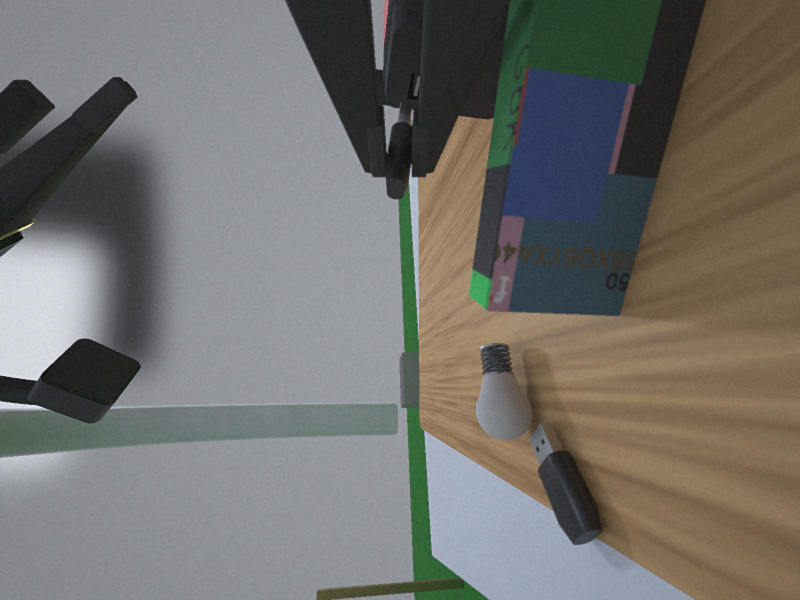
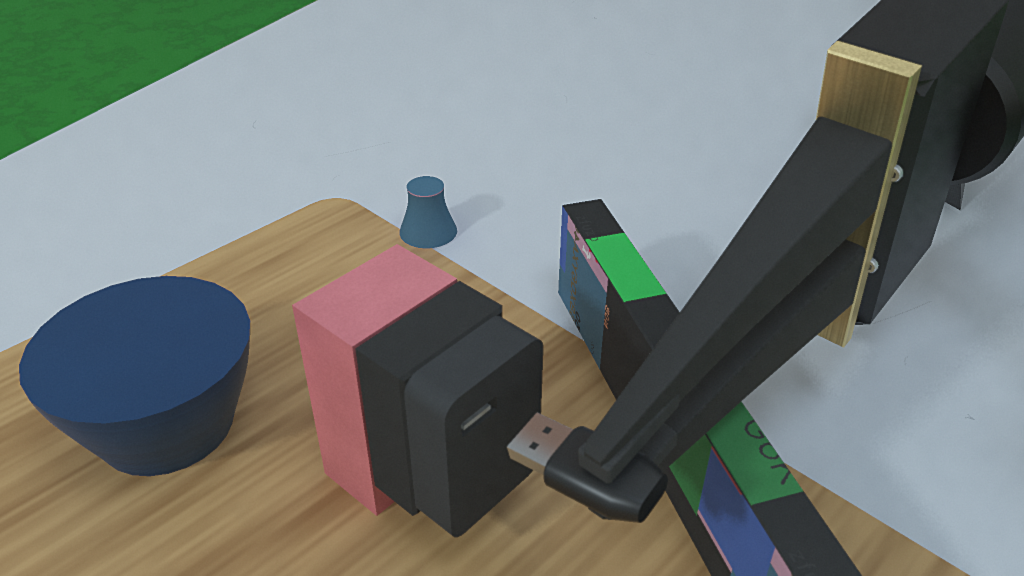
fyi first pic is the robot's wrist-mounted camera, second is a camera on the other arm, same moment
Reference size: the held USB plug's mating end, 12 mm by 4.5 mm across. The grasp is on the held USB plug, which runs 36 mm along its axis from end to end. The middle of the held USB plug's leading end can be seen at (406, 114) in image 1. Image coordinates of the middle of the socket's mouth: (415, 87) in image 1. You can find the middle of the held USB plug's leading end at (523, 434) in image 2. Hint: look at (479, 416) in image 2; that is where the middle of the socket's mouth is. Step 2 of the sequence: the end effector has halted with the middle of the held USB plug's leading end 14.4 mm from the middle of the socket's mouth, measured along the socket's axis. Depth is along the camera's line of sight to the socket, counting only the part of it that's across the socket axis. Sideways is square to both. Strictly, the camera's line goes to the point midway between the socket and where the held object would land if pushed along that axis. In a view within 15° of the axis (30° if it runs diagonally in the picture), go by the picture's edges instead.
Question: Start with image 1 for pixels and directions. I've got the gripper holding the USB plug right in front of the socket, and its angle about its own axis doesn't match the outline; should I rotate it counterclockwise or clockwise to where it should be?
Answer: Rotate it 9° clockwise.
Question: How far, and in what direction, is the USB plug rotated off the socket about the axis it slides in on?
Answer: 9 degrees counterclockwise
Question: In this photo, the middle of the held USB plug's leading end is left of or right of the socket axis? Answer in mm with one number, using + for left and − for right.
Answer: +4
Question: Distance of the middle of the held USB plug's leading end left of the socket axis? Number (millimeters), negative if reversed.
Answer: +4
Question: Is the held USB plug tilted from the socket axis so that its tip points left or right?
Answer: right
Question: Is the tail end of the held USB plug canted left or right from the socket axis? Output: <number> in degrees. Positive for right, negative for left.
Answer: -7
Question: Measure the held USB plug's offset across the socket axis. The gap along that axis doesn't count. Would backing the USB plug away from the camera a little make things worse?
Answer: No
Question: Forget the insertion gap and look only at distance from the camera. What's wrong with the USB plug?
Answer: Too close to the camera.
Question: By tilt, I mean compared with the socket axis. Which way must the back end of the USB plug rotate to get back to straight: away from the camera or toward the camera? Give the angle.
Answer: Away from the camera, 4°
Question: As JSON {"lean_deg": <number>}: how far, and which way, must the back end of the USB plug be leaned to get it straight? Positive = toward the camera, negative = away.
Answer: {"lean_deg": -4}
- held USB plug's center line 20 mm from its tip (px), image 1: (400, 154)
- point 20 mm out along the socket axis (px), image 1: (415, 127)
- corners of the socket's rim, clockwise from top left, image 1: (411, 72), (424, 74), (418, 100), (406, 99)
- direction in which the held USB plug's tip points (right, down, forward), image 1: [0.12, -0.94, 0.32]
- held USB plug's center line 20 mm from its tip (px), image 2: (592, 468)
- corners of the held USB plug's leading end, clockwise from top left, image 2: (536, 411), (539, 423), (509, 458), (506, 446)
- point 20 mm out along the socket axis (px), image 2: (540, 458)
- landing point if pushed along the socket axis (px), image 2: (479, 405)
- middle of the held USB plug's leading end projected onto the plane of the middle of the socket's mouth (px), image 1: (406, 86)
